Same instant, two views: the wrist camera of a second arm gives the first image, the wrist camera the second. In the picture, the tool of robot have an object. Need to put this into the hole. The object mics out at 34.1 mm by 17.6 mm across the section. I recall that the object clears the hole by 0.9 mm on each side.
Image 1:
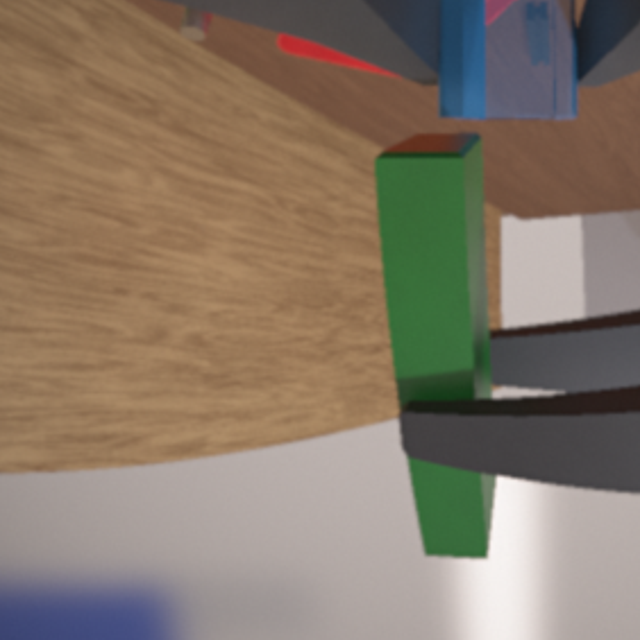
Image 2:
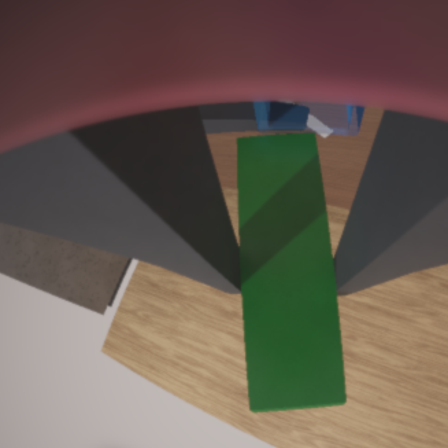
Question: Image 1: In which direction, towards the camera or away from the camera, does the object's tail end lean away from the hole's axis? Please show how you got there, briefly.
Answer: If it were straight, the object would be seen about 91° from end-on
It's seen about 97° from end-on
Its tail end leans 97 - 91 = 6° away from the camera, so its tip points towards the camera
=> away
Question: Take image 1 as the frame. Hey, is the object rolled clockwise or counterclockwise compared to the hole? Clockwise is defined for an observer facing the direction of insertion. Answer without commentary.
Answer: clockwise
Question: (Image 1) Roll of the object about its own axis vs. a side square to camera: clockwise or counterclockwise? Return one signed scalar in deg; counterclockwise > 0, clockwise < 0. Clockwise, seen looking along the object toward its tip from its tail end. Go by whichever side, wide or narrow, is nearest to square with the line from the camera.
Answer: 11
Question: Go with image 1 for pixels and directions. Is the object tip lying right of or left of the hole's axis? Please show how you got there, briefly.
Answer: Tip at x=434, y=141, hole at x=515, y=118
Gap along the axis ≈ 5.0 mm
Pushed straight in, it lands at x=434, y=118
Its miss has a component of 81.1 px left
Scale that way ≈ 4.31 px/mm
Offset = 81.1 / 4.31 = 18.8 mm
=> left
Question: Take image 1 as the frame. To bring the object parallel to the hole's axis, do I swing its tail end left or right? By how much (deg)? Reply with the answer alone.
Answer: left, 1°
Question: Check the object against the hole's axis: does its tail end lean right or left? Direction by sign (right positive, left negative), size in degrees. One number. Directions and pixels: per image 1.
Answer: 1
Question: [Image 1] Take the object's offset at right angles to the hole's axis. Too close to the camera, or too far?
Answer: Too close.
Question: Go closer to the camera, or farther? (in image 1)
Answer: Farther.
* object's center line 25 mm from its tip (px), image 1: x=439, y=248
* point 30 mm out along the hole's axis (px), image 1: x=516, y=239
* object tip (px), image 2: x=276, y=144
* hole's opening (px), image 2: x=309, y=112
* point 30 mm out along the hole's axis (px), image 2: x=310, y=168
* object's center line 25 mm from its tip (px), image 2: x=280, y=189
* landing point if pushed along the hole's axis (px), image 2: x=276, y=136
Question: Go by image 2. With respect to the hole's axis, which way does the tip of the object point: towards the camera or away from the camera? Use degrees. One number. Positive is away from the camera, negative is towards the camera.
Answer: 0
